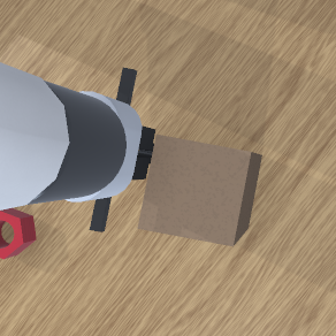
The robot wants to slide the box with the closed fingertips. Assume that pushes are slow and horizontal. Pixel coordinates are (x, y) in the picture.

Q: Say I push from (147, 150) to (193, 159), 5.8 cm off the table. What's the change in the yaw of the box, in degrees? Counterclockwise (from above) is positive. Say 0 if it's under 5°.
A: -17
